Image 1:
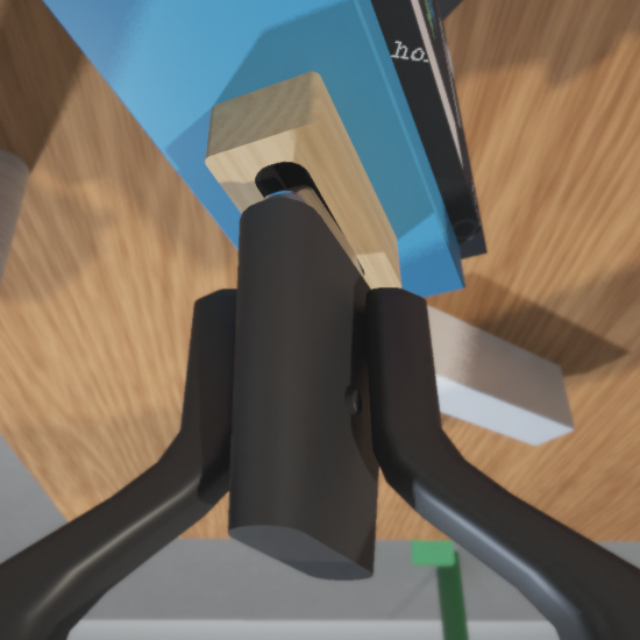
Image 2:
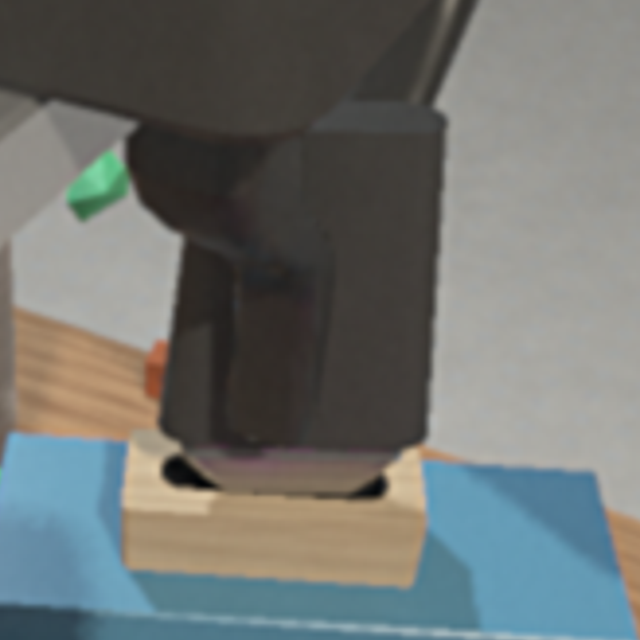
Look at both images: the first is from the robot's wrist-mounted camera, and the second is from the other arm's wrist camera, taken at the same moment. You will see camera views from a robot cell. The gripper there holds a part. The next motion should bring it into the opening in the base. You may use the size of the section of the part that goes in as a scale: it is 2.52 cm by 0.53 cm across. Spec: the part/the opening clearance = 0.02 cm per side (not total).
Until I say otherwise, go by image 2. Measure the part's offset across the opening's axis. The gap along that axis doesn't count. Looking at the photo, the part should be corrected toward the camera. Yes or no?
No
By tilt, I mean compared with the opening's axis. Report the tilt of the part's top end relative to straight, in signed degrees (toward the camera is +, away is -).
-3°
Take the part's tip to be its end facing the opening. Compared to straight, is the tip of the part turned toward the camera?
Yes
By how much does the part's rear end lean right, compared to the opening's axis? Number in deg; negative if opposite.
-1
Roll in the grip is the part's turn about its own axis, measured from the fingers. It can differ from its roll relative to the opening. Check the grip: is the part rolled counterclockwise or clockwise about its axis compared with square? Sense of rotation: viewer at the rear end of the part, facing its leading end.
counterclockwise
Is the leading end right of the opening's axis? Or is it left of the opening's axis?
right
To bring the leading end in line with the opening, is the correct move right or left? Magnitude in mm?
left, 2 mm
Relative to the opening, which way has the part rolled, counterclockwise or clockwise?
counterclockwise
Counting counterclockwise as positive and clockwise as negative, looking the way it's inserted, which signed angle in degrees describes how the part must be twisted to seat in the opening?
-3°
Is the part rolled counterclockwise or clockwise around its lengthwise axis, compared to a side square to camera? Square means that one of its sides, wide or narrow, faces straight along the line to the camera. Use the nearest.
counterclockwise
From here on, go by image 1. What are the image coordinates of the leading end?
(322, 224)
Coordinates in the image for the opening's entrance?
(314, 231)
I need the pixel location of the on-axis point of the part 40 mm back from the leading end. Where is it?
(308, 532)
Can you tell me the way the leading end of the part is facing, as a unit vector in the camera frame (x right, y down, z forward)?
[0.05, -0.84, 0.53]
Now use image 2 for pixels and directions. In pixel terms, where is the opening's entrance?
(275, 476)
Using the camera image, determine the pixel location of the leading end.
(287, 484)
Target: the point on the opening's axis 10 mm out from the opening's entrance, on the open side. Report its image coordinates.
(283, 406)
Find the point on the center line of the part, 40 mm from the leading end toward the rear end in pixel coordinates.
(321, 139)
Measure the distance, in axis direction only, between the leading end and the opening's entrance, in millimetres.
0 mm
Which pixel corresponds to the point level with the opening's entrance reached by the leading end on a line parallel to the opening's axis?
(286, 486)
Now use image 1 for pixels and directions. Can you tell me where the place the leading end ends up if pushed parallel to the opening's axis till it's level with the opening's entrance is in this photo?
(322, 222)
